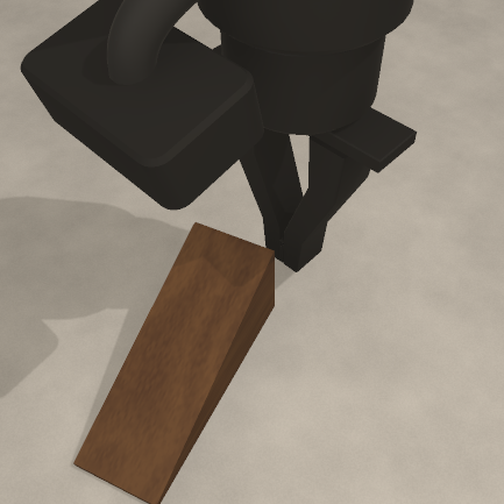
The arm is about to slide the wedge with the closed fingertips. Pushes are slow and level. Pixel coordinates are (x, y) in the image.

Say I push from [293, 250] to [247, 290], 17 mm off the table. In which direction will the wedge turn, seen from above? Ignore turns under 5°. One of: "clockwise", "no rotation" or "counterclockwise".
no rotation
